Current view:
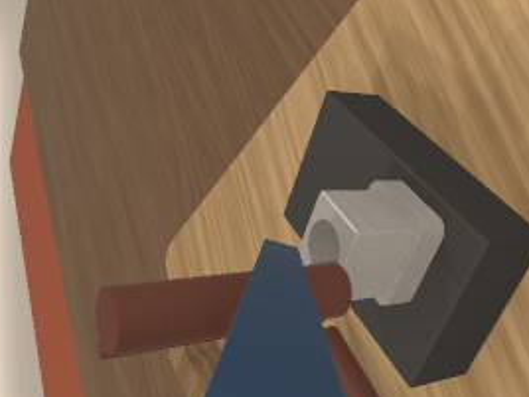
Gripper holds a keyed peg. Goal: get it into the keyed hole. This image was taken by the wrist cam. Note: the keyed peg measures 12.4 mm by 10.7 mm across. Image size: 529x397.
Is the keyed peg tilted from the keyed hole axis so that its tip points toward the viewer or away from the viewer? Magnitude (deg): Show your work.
If it were straight, the keyed peg would be seen about 55° from end-on
It's seen about 52° from end-on
Its back end leans 55 - 52 = 3° toward the viewer, so its tip points away from the viewer
Answer: 3 deg away
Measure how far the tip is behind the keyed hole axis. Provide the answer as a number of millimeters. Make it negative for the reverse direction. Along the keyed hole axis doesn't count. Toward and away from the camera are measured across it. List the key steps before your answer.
Tip at (334, 289), keyed hole at (323, 246)
Gap along the axis ≈ 0.4 mm
Pushed straight in, it lands at (336, 289)
Its miss has a component of 8.6 px toward the viewer
Scale that way ≈ 2.86 px/mm
Offset = 8.6 / 2.86 = 3.0 mm
Answer: -3.0
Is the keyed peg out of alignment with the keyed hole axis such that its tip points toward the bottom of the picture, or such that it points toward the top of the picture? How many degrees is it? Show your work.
Tip at (334, 289)
30 mm back along its center line: (195, 308)
If it were straight, that would be at (191, 307)
The difference has a component of 1.3 px toward the bottom of the picture
At about 6.02 px/mm, that's 1.3 / 6.02 = 0.2 mm
Its back end leans asin(0.2 / 30) = 0° that way
Answer: 0 deg
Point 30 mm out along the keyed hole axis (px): (184, 257)
